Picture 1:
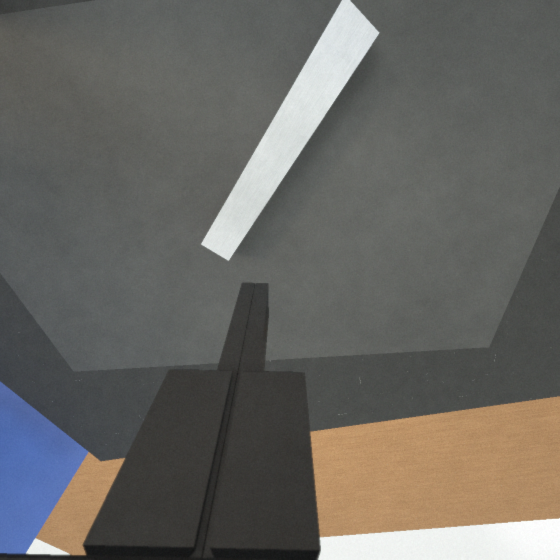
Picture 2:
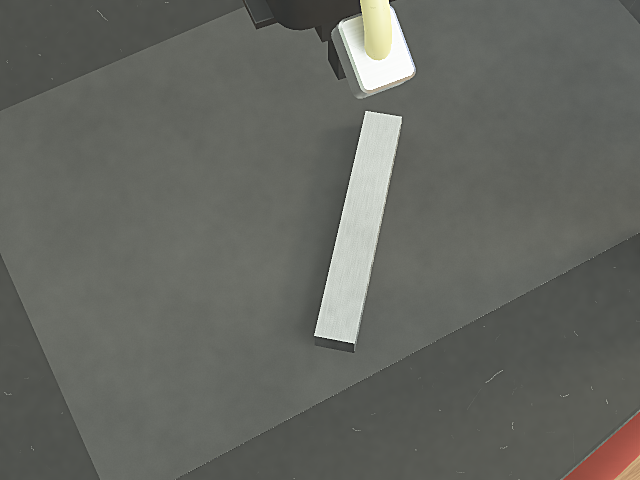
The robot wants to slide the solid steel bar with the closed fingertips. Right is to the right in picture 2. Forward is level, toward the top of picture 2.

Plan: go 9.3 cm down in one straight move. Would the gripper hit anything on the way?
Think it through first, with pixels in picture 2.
Path of the gripper's tip: (340, 67) to (340, 147)
Height above the table: 14.2 cm to 4.9 cm
Nothing is in the way.
Answer: No.
